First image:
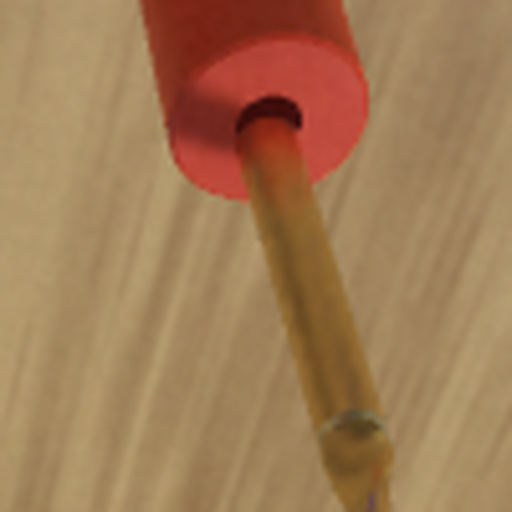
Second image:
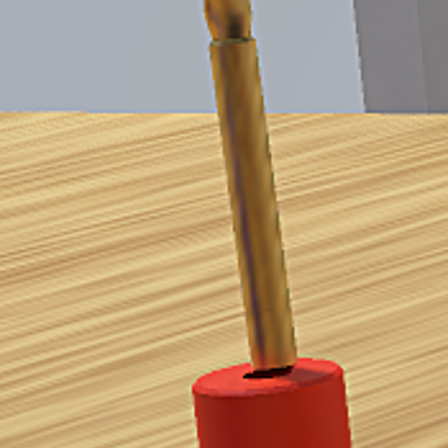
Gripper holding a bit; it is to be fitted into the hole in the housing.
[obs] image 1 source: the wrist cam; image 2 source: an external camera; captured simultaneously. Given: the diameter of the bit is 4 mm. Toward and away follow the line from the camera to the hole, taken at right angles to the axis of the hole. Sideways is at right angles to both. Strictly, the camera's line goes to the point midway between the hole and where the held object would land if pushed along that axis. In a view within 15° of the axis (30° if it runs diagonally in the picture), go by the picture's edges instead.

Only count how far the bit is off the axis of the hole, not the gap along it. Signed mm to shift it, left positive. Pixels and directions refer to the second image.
0.7 mm
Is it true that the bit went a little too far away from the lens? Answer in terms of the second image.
Yes
